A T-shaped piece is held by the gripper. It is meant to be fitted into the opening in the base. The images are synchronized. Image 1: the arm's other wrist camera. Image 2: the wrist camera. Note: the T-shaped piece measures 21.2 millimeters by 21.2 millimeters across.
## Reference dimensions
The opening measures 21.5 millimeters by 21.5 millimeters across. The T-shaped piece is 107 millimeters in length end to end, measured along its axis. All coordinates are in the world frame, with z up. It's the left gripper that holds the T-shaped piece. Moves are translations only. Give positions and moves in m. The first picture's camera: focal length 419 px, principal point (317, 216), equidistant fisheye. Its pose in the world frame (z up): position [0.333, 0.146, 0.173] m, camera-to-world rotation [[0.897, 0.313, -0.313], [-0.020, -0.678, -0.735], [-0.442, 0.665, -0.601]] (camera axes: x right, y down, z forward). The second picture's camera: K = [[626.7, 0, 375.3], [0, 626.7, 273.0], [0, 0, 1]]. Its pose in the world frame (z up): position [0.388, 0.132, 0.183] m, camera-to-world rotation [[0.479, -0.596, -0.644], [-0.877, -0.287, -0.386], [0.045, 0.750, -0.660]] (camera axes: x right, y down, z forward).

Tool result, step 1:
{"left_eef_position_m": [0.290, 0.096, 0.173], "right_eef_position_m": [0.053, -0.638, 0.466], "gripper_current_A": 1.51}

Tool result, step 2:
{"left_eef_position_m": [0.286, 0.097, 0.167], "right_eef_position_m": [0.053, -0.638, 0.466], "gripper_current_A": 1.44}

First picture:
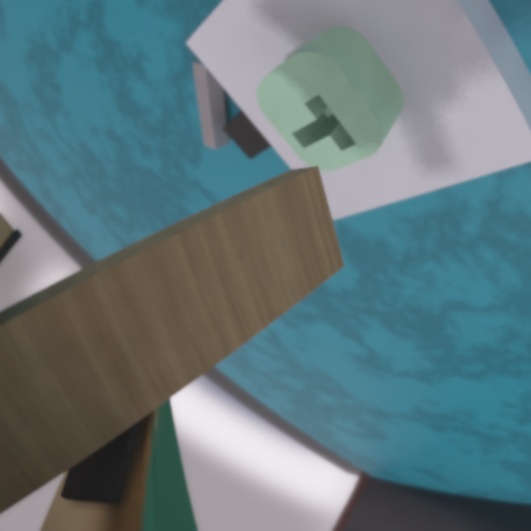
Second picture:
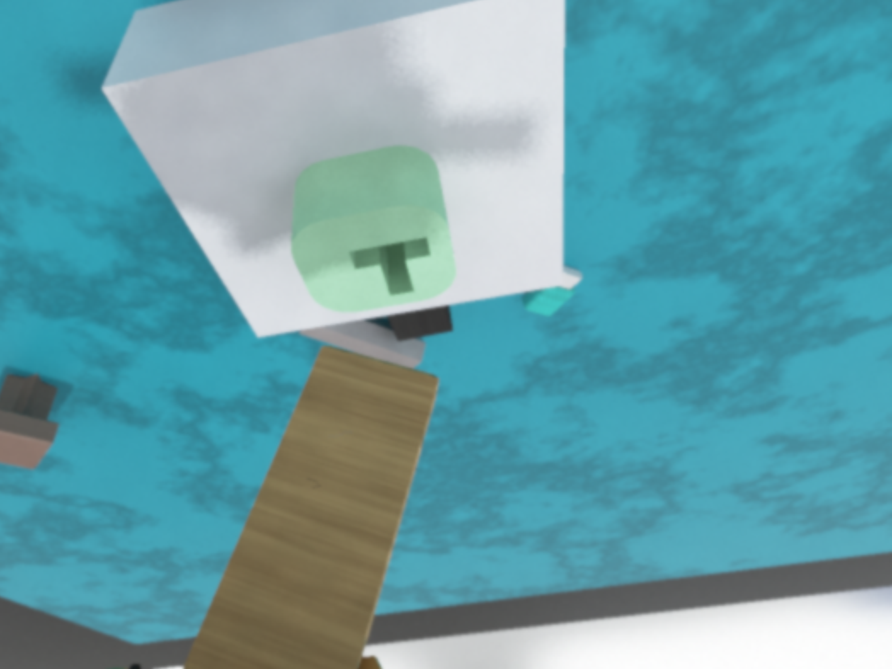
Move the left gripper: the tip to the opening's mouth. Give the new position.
[0.263, 0.076, 0.112]

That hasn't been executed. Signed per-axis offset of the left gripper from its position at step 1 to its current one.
[-0.004, 0.001, -0.006]

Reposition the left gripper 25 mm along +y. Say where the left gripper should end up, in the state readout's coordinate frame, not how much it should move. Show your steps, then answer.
Now at [0.286, 0.097, 0.167]
Move by [0.000, 0.025, 0.000]
x: 0.286 + 0.000 = 0.286
y: 0.097 + 0.025 = 0.122
z: 0.167 + 0.000 = 0.167
Answer: [0.286, 0.122, 0.167]
